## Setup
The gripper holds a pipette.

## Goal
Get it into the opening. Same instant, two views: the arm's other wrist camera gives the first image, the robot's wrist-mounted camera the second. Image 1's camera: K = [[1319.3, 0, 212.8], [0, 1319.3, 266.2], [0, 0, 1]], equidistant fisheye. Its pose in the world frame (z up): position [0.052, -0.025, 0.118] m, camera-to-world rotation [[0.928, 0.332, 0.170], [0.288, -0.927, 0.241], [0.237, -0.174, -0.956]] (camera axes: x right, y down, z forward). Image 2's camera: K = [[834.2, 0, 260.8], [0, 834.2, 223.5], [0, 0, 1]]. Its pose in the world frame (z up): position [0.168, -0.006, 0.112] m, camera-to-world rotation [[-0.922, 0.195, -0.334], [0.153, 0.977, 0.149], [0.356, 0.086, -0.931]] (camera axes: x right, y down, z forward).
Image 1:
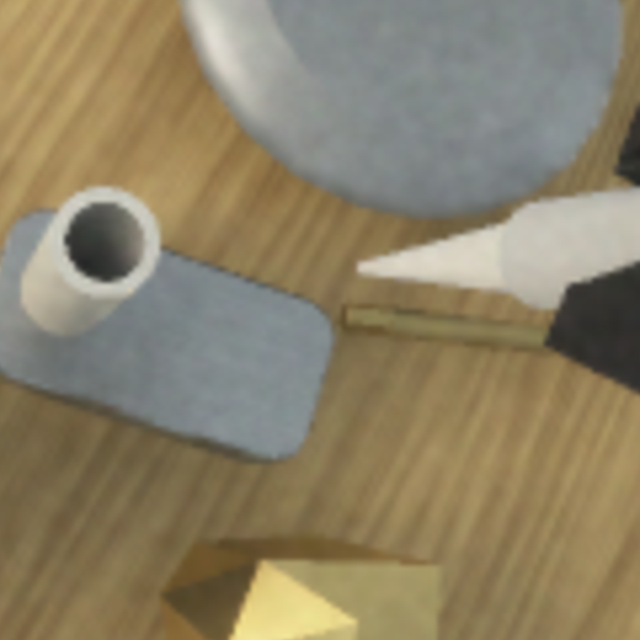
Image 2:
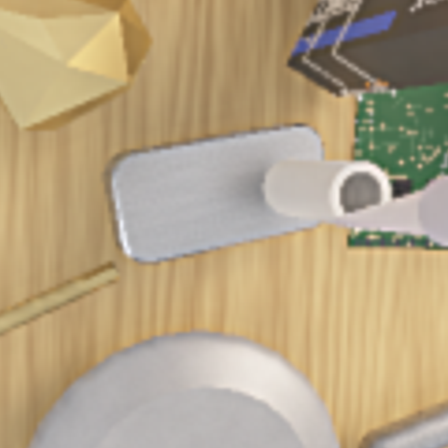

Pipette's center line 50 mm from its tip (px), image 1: (562, 253)
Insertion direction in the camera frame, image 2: [-0.36, -0.09, 0.93]

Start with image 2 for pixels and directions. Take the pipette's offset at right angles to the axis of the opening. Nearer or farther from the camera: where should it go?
farther

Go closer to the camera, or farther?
Farther.
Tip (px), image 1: (363, 268)
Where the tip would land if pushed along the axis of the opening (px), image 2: (259, 206)
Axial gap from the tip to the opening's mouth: 0.044 m

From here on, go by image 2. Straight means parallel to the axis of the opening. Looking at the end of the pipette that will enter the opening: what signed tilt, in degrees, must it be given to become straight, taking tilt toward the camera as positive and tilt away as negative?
6°

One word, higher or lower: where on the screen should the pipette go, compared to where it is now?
higher
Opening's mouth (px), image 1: (105, 241)
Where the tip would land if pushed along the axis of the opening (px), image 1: (268, 316)
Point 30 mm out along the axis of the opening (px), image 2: (422, 202)
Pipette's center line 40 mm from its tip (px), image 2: (429, 213)
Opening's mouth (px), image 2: (360, 195)
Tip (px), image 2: (337, 221)

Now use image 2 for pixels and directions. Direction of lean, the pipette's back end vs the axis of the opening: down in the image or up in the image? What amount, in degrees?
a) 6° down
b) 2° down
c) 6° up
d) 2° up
c

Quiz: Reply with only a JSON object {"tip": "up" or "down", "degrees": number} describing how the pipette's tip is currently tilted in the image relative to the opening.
{"tip": "down", "degrees": 6}

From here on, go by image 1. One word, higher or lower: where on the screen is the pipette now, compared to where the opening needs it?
lower

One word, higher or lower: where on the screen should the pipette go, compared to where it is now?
higher
